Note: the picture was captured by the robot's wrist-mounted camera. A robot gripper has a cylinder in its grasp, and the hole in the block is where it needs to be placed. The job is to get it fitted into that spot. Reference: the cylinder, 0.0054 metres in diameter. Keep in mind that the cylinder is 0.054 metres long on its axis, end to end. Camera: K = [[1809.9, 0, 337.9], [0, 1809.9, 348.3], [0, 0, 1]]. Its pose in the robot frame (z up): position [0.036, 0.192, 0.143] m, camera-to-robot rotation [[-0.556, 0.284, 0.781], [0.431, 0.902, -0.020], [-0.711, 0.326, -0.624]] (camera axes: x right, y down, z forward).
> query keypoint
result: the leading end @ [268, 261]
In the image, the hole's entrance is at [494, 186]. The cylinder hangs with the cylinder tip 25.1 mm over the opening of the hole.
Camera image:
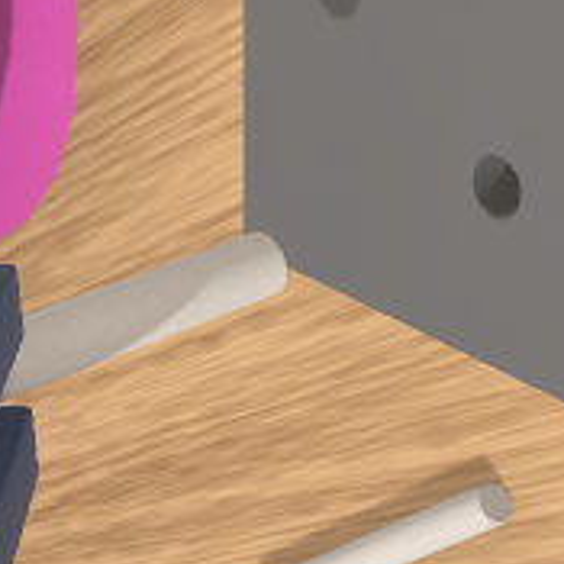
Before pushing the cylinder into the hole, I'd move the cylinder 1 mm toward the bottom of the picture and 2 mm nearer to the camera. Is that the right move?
Yes. It's already straight, so go ahead.

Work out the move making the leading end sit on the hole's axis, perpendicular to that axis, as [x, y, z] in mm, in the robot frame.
[-2.2, 1.6, 0.0]

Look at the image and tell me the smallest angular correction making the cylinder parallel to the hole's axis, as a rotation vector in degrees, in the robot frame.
[-1, -1, 0]

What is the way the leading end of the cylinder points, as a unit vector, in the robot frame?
[-0.02, 0.02, -1.00]

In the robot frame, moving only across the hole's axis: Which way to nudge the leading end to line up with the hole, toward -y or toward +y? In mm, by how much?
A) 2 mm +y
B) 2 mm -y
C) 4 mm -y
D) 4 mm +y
A

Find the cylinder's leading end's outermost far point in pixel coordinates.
[250, 269]

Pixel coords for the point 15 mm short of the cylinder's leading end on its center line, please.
[121, 317]

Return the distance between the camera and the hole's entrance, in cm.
16.3 cm

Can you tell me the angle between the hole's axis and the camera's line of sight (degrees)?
45

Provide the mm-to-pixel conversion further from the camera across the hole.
8.0

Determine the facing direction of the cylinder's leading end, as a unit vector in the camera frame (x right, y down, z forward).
[0.73, -0.31, 0.61]

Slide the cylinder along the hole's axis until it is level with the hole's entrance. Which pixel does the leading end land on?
[472, 180]

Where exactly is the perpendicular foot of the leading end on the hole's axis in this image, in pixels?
[291, 270]

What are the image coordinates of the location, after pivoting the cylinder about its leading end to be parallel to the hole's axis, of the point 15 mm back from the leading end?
[124, 319]
